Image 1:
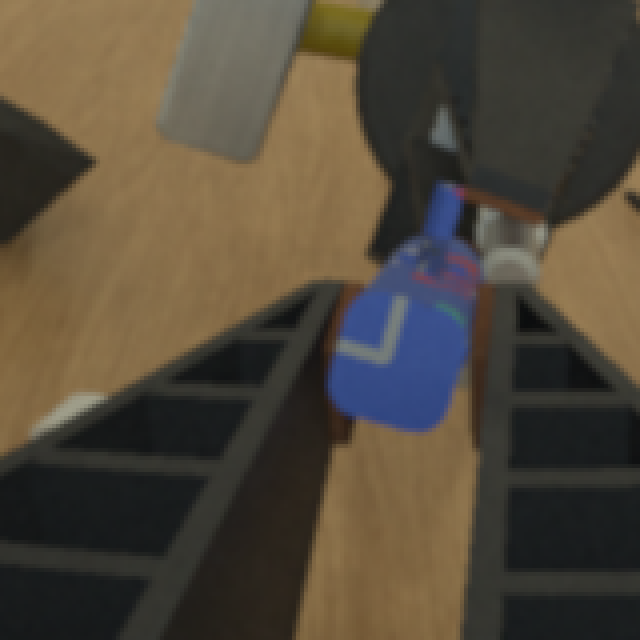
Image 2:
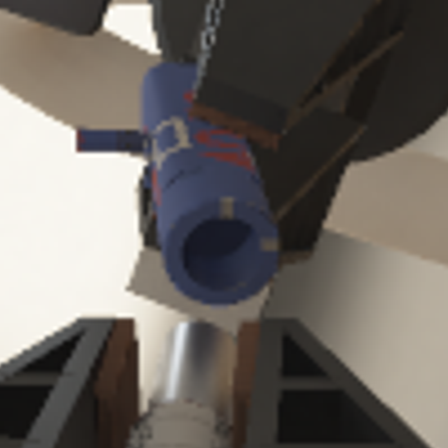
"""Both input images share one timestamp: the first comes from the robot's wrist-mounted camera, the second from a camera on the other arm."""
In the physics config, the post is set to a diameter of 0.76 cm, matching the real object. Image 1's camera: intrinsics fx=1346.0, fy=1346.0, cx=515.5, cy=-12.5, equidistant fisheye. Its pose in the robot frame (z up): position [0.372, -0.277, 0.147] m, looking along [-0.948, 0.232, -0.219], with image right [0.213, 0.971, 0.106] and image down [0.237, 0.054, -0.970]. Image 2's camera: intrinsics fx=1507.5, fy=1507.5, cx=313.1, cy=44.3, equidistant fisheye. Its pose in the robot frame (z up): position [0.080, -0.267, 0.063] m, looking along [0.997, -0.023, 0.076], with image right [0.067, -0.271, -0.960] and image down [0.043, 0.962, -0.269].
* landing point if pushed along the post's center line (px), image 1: (438, 272)
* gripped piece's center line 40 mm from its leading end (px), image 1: (406, 342)
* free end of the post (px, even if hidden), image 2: (199, 350)
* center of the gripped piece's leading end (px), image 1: (435, 283)
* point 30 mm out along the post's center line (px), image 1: (504, 367)
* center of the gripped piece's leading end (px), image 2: (222, 253)
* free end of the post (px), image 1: (509, 279)
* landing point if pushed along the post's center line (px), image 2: (219, 271)
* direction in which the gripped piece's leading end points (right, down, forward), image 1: [0.00, 0.09, 1.00]
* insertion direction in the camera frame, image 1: [0.01, -0.09, 1.00]
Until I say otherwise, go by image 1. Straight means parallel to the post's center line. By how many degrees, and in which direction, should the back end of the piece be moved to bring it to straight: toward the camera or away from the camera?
10°, away from the camera
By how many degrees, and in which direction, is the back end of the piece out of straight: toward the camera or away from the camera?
10°, toward the camera
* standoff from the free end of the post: 5 mm
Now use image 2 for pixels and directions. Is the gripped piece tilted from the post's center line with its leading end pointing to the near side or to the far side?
far side
